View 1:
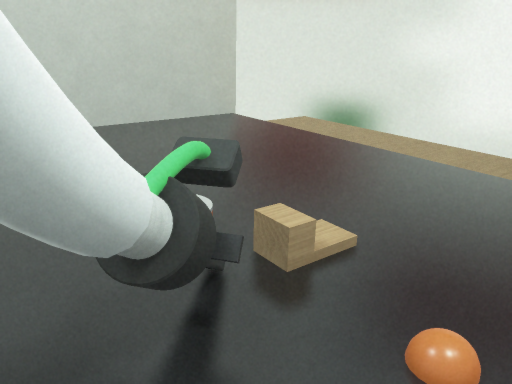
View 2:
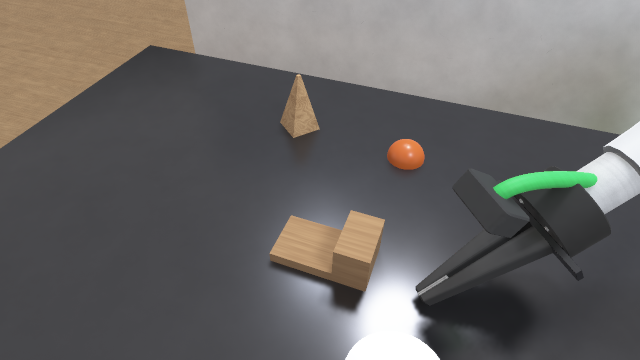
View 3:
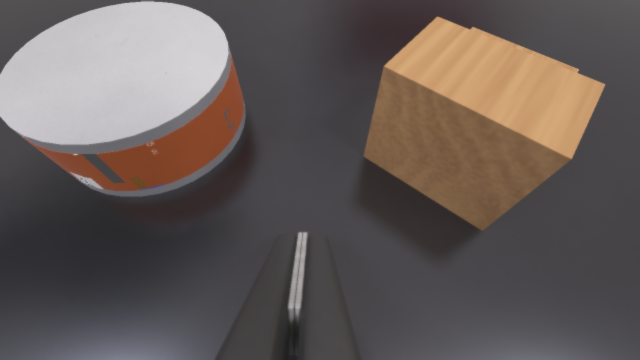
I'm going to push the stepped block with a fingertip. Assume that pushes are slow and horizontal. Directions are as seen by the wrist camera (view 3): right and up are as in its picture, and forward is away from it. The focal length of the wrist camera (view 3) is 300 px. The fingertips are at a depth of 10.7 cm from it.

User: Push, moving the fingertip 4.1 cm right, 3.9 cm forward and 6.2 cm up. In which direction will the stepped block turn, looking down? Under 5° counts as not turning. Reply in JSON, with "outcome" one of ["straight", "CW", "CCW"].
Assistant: {"outcome": "CW"}

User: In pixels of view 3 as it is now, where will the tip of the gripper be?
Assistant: (392, 105)

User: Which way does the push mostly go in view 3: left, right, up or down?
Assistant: up

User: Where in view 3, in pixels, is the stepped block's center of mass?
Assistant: (472, 112)
